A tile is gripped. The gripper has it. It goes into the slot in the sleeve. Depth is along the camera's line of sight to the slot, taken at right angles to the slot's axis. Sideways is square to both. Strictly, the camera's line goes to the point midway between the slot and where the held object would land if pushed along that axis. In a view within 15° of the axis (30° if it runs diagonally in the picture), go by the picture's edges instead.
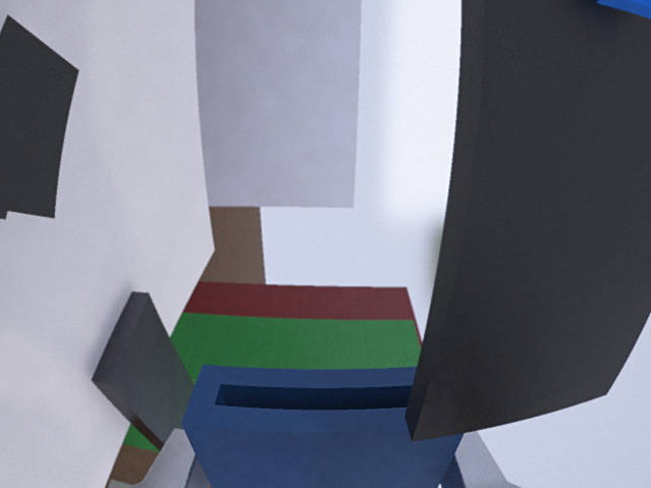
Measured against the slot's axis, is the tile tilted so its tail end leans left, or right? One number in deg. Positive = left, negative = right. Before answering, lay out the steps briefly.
Tip at [519, 409]
50 mm back along its center line: [618, 70]
If it were straight, that would be at [614, 69]
The difference has a component of 4.7 px right
At about 7.94 px/mm, that's 4.7 / 7.94 = 0.6 mm
Its tail end leans asin(0.6 / 50) = 1° that way, so its tip points left
Answer: -1
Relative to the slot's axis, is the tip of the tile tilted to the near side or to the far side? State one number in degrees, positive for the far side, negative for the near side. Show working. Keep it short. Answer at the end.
If it were straight, the tile would be seen about 45° from end-on
It's seen about 46° from end-on
Its tail end leans 46 - 45 = 1° to the far side, so its tip points to the near side
Answer: -1
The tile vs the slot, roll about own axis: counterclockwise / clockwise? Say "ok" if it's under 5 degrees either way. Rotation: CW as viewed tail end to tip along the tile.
ok
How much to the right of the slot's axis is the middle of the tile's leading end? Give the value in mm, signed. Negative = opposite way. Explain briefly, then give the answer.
Tip at [519, 409], slot at [324, 398]
Gap along the axis ≈ 5.6 mm
Pushed straight in, it lands at [508, 430]
Its miss has a component of 189.3 px right
Scale that way ≈ 5.78 px/mm
Offset = 189.3 / 5.78 = 32.8 mm
Answer: 32.8
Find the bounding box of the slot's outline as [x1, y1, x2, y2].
[214, 384, 435, 405]
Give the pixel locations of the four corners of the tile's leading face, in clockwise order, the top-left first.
[404, 417], [593, 378], [606, 395], [411, 442]
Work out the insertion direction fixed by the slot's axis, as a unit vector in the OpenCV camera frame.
[0.00, 0.91, 0.42]
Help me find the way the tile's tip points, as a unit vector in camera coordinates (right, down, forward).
[-0.01, 0.91, 0.42]
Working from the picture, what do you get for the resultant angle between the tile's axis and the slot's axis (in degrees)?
1 degree
